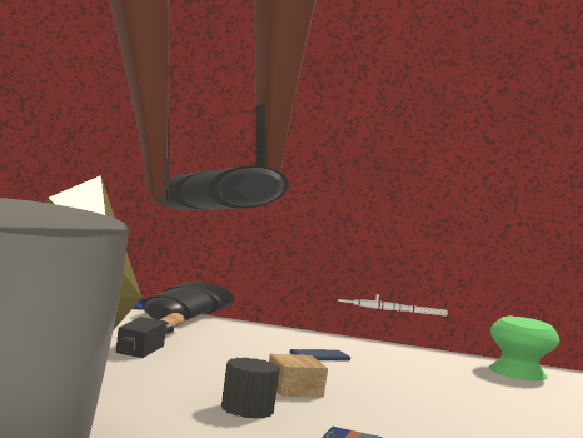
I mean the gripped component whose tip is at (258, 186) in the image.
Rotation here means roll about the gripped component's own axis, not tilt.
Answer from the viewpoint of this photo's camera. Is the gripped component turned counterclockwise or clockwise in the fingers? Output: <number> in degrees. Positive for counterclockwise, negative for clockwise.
5
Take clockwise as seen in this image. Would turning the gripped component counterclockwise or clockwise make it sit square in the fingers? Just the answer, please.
clockwise
